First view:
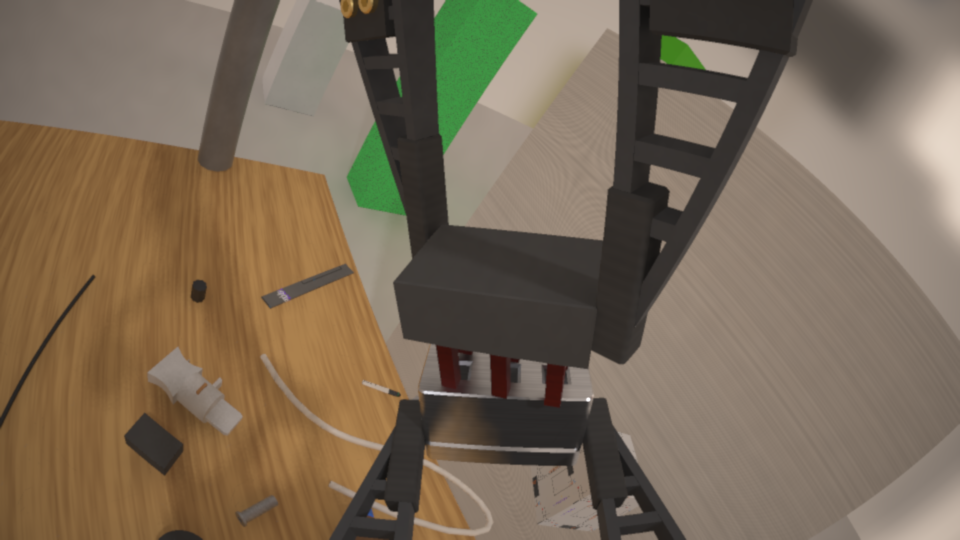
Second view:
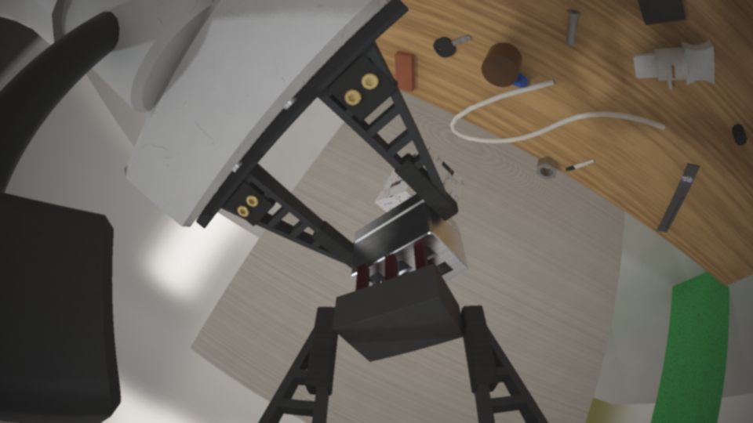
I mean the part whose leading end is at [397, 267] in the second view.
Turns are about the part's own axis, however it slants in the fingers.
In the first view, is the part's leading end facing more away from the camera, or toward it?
away
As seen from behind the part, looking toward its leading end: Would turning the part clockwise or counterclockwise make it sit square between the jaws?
clockwise
